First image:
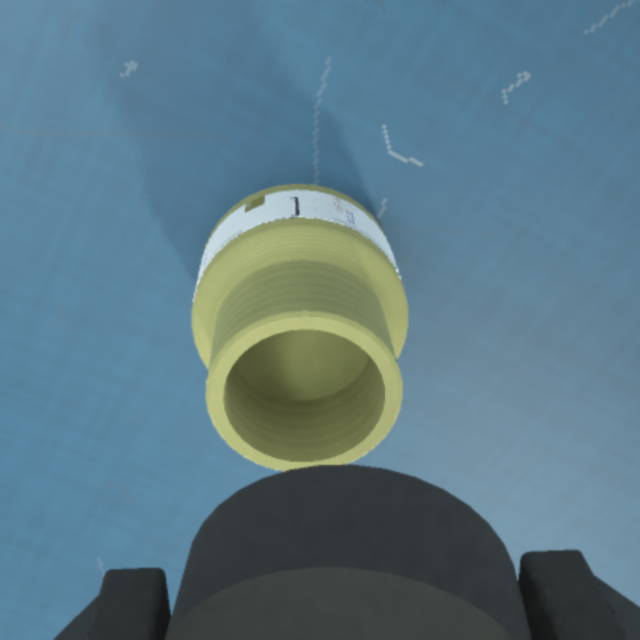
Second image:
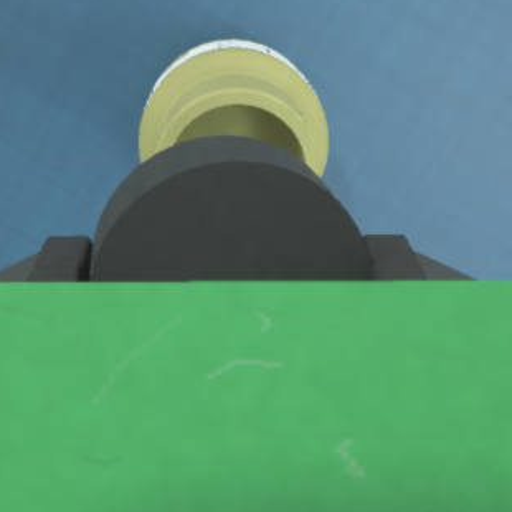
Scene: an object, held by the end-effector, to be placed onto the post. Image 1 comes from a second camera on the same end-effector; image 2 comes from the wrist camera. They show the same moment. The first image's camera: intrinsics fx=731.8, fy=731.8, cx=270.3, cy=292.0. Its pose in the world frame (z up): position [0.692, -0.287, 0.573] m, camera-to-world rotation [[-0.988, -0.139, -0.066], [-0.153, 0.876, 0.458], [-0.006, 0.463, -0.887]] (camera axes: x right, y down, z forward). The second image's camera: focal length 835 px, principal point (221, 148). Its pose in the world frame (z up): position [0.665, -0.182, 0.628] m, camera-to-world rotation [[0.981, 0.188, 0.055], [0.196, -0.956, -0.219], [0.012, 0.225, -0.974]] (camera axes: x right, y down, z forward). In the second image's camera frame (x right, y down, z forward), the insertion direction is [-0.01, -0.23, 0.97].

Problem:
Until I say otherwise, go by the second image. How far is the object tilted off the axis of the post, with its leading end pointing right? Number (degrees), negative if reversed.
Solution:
-6

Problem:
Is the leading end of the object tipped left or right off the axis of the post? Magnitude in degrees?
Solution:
left, 6 degrees

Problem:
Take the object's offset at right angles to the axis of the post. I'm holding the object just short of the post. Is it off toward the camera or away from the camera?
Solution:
It's off away from the camera.

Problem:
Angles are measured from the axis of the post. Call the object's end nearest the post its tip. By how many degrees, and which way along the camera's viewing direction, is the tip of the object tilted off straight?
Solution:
2° toward the camera

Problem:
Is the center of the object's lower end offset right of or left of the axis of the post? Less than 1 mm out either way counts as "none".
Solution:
left

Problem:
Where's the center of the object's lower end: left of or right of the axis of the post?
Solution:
left
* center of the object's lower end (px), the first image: (347, 592)
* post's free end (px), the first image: (304, 399)
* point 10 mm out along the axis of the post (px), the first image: (306, 439)
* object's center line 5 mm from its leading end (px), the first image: (346, 631)
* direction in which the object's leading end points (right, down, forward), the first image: [0.11, -0.44, 0.89]
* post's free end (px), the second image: (237, 172)
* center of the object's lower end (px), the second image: (220, 258)
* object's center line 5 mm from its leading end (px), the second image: (225, 272)
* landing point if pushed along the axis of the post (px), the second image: (218, 184)
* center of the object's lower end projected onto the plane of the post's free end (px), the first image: (325, 386)
